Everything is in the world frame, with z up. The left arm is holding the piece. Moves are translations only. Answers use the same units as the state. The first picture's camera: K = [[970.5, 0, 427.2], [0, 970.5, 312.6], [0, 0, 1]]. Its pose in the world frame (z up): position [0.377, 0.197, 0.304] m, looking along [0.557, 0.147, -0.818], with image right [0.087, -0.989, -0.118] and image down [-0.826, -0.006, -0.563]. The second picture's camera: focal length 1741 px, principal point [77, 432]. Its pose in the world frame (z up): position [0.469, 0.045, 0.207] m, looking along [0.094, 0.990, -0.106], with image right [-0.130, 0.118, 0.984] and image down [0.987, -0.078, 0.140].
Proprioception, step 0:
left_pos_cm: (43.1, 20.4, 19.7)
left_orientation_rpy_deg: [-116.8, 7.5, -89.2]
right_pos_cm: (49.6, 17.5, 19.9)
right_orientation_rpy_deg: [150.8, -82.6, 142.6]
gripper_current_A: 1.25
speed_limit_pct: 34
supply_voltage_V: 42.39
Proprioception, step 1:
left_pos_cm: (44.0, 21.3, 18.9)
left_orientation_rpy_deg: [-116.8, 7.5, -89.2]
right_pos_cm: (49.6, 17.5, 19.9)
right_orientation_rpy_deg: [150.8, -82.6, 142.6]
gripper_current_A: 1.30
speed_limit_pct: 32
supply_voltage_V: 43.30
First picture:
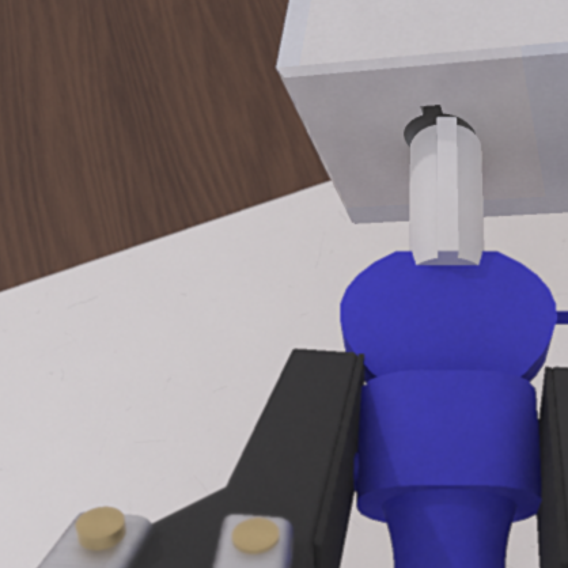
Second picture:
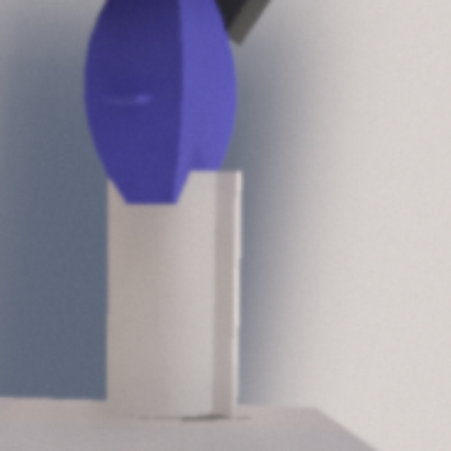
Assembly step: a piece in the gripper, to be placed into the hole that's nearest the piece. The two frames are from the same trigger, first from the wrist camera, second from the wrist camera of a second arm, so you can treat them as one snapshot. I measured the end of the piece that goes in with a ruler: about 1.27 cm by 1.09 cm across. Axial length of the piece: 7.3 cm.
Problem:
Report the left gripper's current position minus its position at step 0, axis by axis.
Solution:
(0.9, 0.9, -0.8)
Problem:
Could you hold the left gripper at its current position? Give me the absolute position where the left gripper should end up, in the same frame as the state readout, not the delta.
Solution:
(44.0, 21.3, 18.9)
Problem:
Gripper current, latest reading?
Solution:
1.30 A
